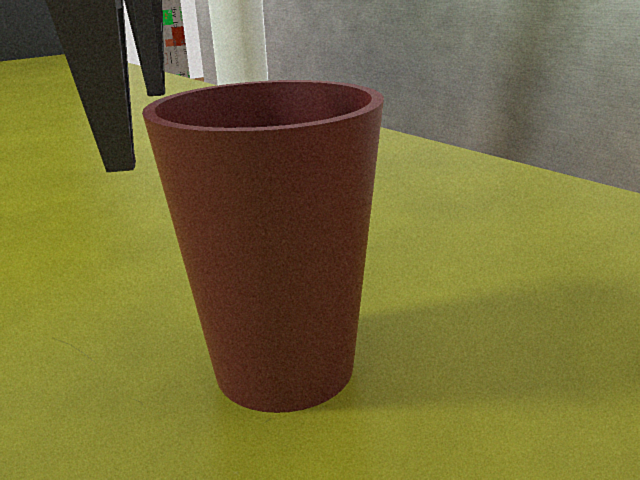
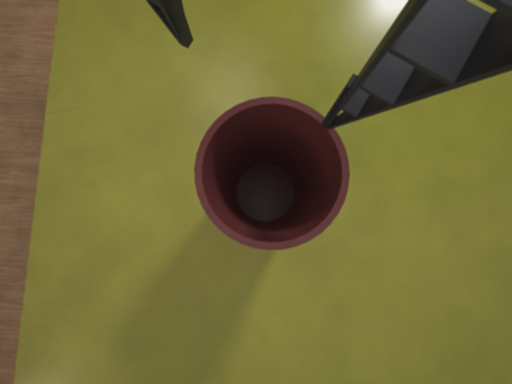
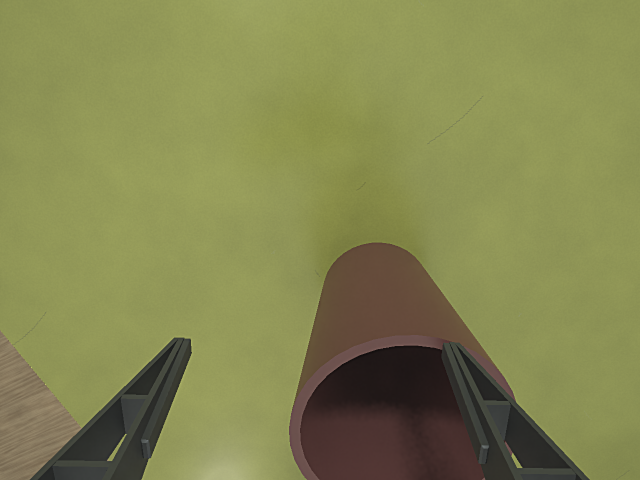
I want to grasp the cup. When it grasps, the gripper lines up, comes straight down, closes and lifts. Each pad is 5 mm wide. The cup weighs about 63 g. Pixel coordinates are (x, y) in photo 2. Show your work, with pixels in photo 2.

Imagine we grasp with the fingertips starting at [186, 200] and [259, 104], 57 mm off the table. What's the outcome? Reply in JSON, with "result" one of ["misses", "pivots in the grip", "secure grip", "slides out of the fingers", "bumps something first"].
Way in: clear.
The fingers overlap it by 41 mm from their tips.
They meet a corner or a slope.
That's too steep for friction to hold.
Answer: {"result": "slides out of the fingers"}
